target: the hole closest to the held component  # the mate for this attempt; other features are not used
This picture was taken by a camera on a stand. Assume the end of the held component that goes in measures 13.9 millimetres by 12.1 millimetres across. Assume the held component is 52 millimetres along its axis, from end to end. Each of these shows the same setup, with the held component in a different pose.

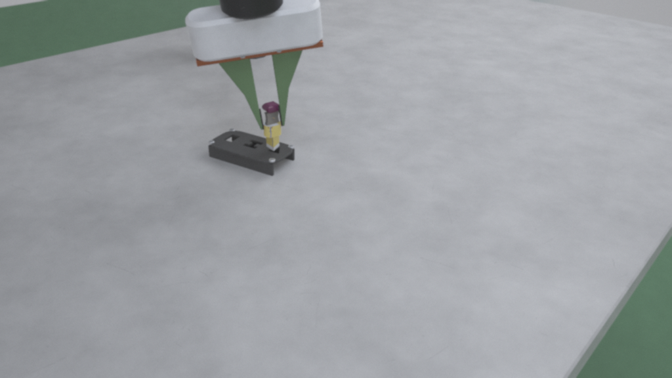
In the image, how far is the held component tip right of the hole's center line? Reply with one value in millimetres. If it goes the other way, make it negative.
-2.2
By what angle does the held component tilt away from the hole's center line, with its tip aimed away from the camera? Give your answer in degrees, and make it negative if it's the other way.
0
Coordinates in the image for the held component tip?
(273, 147)
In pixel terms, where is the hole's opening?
(275, 150)
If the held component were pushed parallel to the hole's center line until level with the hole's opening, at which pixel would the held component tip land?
(273, 151)

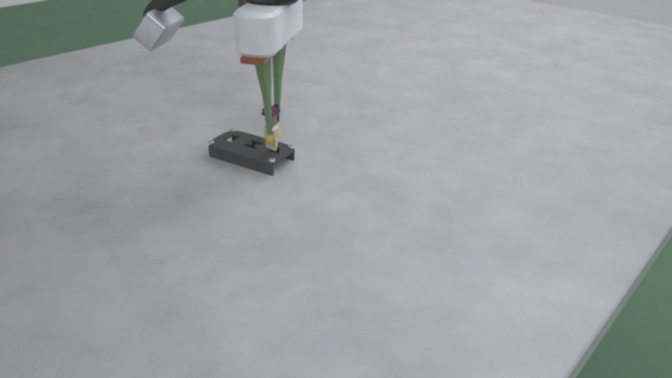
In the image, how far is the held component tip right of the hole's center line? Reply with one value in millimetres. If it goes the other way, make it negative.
-2.2
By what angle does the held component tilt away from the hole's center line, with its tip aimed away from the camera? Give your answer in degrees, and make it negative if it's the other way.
13
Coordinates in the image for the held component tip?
(273, 147)
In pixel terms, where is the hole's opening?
(275, 150)
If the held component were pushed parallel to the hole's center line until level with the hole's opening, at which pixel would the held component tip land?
(273, 151)

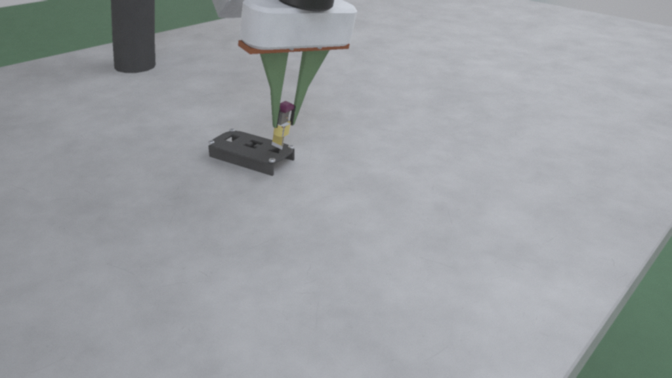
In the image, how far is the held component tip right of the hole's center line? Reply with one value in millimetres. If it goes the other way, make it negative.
4.1
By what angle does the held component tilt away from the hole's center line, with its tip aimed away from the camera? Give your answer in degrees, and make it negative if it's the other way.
2
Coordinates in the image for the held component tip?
(278, 146)
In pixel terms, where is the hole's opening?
(275, 150)
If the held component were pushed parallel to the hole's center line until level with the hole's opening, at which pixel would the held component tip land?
(279, 149)

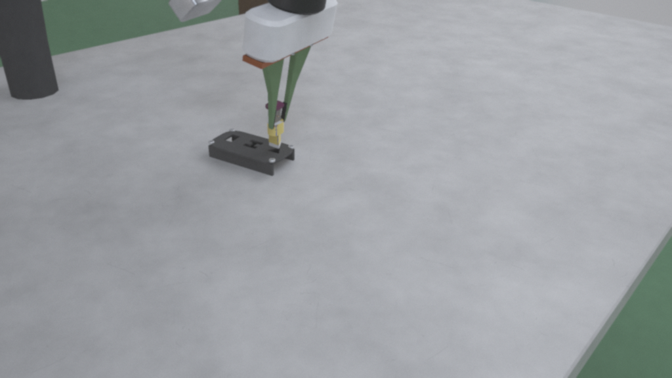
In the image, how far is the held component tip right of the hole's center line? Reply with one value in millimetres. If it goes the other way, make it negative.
1.3
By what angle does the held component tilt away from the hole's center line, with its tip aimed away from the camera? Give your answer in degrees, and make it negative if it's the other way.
0
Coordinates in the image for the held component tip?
(276, 145)
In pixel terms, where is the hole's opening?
(275, 150)
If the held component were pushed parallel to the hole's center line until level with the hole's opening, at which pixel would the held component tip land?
(276, 149)

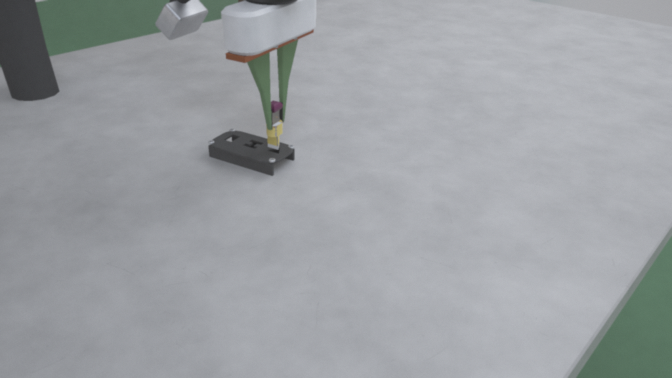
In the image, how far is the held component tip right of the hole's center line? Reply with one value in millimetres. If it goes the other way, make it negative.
0.0
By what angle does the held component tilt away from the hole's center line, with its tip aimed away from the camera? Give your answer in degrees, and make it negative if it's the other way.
0
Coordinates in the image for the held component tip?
(275, 147)
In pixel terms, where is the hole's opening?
(275, 150)
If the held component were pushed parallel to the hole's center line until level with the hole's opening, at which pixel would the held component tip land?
(275, 150)

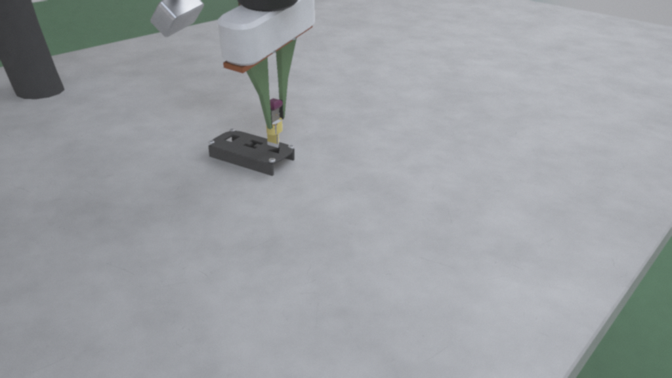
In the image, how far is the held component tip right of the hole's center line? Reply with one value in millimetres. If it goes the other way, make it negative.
-0.1
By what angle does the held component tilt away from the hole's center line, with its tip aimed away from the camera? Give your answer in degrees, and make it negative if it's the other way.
0
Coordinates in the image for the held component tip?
(275, 144)
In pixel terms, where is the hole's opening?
(275, 150)
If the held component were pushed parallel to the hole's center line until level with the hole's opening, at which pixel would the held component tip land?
(275, 150)

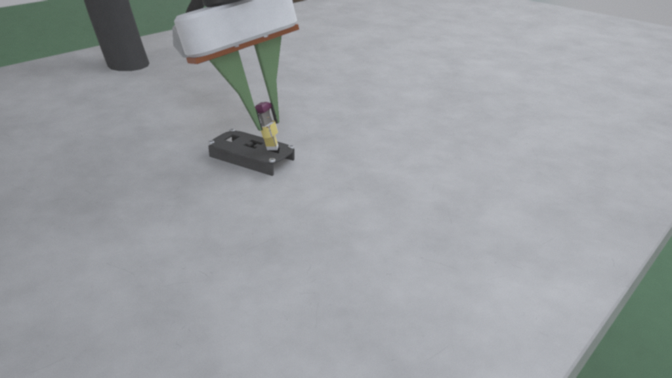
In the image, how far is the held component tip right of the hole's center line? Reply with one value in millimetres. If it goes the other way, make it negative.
-0.9
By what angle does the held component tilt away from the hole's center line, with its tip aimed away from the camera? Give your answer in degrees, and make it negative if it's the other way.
-8
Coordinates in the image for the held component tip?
(274, 148)
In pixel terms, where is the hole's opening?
(275, 150)
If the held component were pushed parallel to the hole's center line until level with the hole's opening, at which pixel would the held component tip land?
(274, 151)

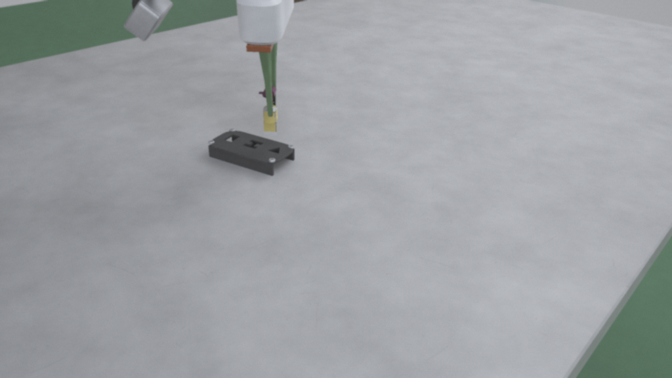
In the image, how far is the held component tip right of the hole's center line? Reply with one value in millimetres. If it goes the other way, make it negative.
-3.8
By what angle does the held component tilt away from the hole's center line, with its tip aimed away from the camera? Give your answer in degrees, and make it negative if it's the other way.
0
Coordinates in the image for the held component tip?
(271, 133)
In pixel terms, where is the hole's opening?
(275, 150)
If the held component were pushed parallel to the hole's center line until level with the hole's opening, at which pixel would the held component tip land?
(271, 149)
